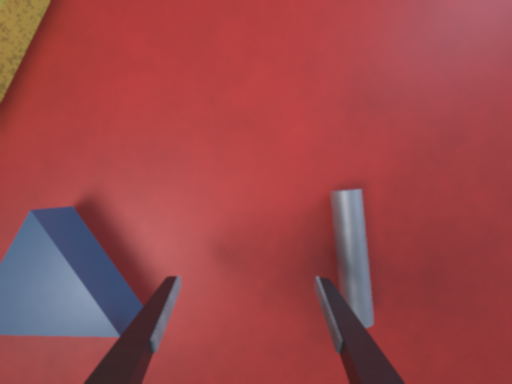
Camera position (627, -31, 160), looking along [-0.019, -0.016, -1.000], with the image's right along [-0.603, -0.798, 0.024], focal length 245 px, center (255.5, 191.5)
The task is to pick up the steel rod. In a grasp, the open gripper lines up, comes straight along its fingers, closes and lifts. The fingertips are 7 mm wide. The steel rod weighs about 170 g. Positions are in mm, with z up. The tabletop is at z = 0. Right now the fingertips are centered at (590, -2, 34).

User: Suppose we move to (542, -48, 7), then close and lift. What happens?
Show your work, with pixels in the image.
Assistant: Open fingertips: (297, 281) and (405, 282)
Their height above the table: 7 mm
Way in: clear.
The fingers overlap it by 13 mm from their tips.
Width at the pads: 18 mm
Once gripped, the pads press on it about 5° from head-on.
Weight: about 170 g
Center of mass: (351, 255)
The pads can hold that.
Answer: It's held firmly, and lifts cleanly.

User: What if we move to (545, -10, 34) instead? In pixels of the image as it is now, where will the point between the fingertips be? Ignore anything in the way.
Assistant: (312, 340)

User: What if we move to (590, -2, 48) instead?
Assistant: (248, 292)
